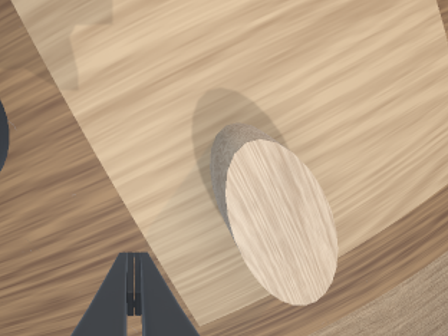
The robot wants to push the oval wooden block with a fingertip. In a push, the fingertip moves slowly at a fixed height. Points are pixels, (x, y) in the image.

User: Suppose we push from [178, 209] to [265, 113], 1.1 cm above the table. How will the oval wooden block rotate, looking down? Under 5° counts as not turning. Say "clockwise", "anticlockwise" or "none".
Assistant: clockwise
